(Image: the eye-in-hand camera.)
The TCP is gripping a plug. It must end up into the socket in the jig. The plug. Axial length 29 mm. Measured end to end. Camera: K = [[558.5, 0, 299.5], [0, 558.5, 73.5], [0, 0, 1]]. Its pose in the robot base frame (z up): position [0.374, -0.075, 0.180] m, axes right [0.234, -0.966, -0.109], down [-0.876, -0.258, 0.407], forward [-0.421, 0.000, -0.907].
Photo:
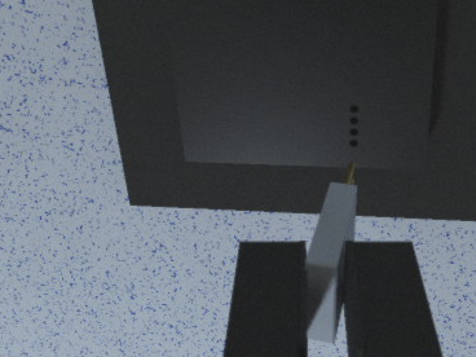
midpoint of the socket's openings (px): x=354, y=126
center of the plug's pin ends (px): x=350, y=188
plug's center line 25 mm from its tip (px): x=325, y=285
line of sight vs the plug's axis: 36°
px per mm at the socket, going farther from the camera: 3.2
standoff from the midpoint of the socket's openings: 44.6 mm
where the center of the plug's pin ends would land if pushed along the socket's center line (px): x=355, y=87
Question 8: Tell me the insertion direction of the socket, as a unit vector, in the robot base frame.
[0.00, 0.00, -1.00]
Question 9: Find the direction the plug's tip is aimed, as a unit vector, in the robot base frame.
[0.03, -0.12, -0.99]
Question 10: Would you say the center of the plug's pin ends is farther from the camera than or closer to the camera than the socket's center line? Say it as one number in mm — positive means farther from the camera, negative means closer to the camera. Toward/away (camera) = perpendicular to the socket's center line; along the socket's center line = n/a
-11.6
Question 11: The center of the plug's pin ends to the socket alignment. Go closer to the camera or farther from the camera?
farther
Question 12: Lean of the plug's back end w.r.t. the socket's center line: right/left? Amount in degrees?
left, 7°
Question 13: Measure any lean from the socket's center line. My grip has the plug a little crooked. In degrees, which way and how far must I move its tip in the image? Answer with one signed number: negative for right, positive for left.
7°
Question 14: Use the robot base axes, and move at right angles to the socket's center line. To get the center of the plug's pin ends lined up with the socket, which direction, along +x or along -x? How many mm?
-x, 11.3 mm
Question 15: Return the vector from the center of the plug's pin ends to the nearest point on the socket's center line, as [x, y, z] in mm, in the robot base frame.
[-11.3, -2.9, 0.0]
